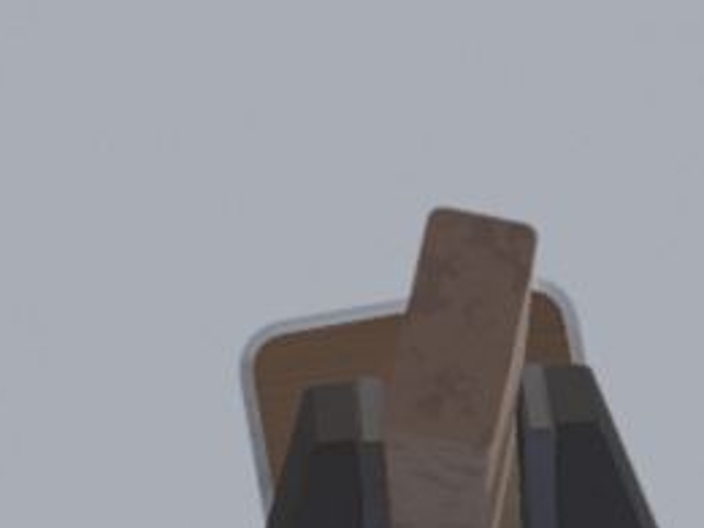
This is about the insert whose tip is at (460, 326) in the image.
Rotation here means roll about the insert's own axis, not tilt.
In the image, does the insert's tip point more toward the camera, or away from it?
toward

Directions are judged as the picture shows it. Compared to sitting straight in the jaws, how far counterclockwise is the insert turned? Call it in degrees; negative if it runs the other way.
-16.9

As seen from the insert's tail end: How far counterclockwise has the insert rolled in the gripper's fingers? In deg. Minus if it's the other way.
16.9
